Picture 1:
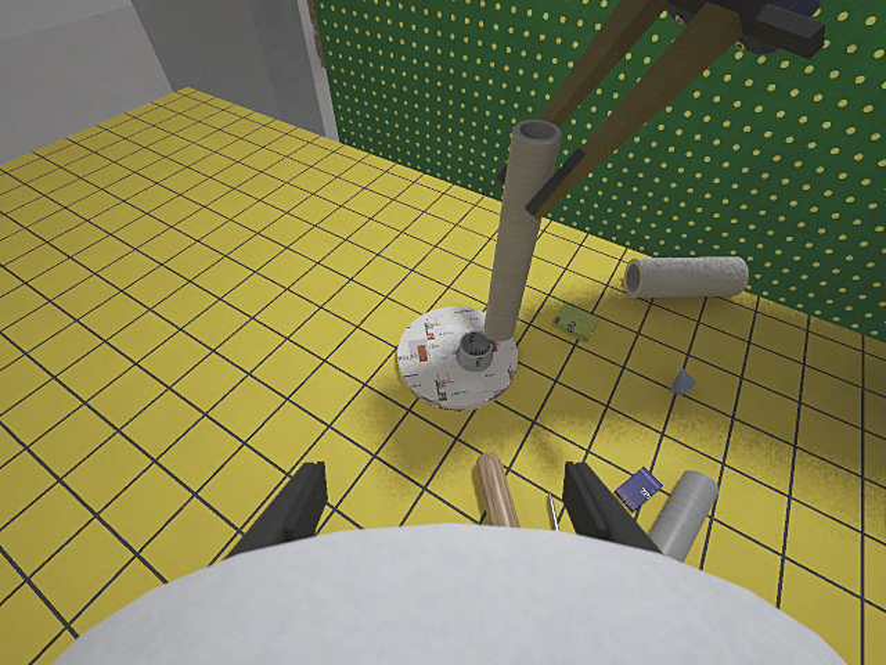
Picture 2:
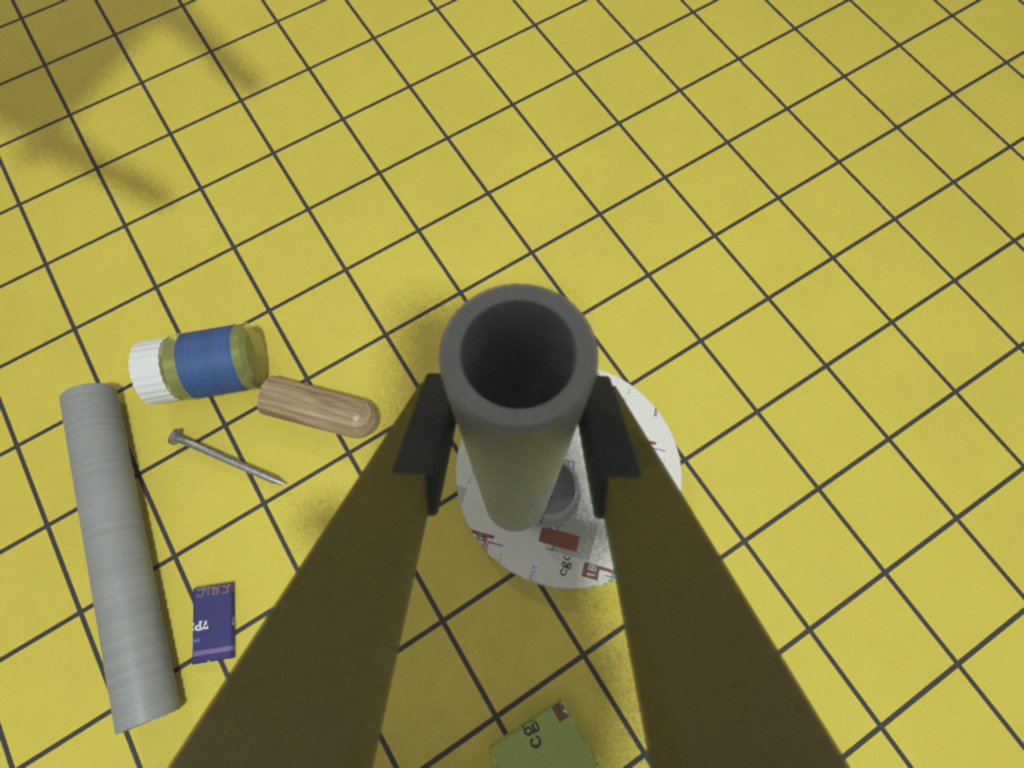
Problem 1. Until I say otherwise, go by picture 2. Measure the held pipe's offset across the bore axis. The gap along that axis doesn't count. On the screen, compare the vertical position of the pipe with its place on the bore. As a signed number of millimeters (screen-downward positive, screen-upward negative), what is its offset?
+9.2 mm
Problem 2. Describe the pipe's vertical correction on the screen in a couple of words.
Move it up
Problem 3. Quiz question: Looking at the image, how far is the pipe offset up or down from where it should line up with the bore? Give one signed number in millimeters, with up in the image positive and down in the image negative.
-9.2 mm
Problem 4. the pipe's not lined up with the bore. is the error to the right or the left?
to the left
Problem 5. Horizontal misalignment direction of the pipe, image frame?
left
